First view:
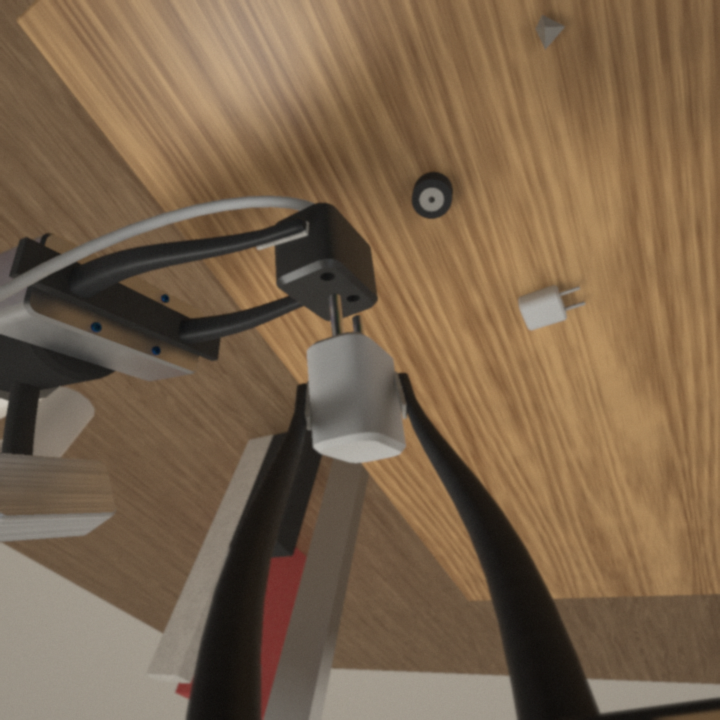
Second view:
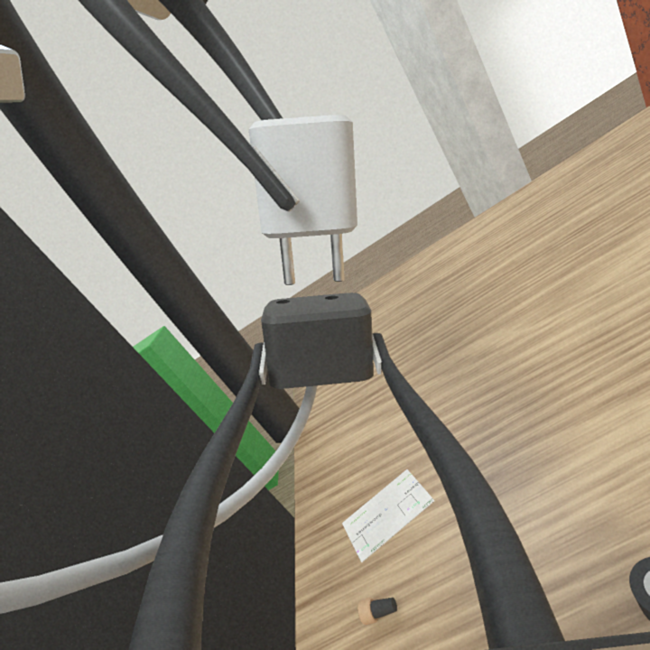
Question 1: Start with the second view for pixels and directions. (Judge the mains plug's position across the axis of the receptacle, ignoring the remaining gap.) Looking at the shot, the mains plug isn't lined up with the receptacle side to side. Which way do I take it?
Left
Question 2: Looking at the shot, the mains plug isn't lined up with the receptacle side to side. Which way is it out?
Right
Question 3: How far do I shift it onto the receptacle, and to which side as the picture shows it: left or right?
3 mm to the left
